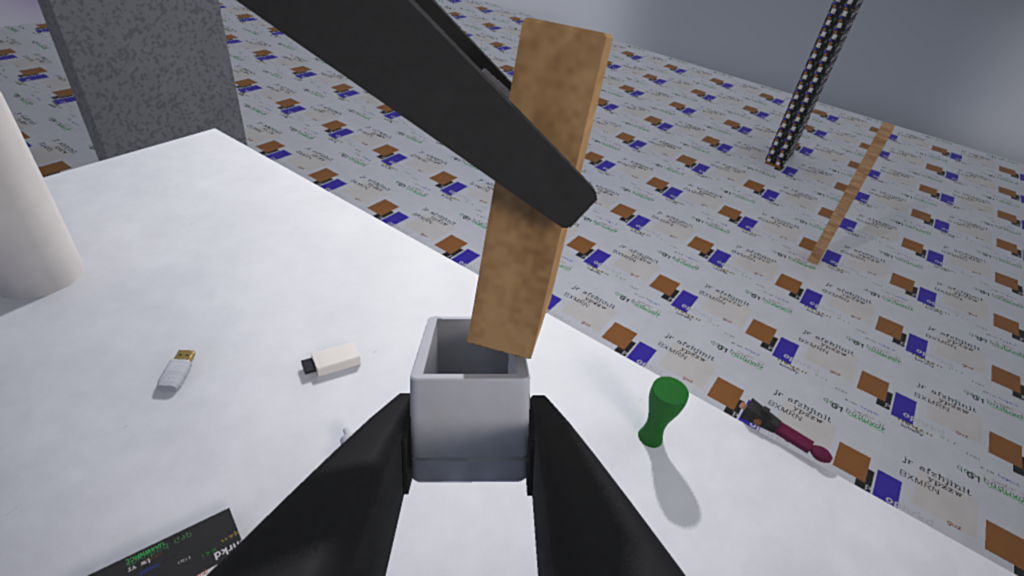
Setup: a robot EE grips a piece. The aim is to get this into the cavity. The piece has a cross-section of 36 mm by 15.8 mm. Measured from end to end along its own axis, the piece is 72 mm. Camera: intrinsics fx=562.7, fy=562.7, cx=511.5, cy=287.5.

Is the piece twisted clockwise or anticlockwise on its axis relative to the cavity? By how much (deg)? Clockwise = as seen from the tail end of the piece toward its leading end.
clockwise, 13 degrees

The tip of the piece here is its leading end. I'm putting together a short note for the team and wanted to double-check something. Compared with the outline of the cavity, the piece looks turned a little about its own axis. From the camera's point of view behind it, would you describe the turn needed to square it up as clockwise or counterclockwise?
Counterclockwise

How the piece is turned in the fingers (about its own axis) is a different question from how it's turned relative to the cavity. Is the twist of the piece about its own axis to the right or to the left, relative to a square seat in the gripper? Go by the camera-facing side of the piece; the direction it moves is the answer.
left

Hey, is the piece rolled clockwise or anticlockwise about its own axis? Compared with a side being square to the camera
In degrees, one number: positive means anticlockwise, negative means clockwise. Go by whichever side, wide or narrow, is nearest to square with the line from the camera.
-6

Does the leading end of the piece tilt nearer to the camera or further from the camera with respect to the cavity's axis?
further

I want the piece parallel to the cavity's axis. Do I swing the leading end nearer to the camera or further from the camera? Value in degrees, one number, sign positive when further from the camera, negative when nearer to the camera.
-12

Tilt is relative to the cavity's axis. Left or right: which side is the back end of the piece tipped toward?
Right

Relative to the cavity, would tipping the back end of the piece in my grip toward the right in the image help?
No
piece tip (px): (513, 319)
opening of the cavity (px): (472, 342)
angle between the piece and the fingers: 59 degrees
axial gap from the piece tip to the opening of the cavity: 6.6 mm
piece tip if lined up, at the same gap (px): (472, 319)
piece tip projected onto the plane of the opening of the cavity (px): (512, 342)
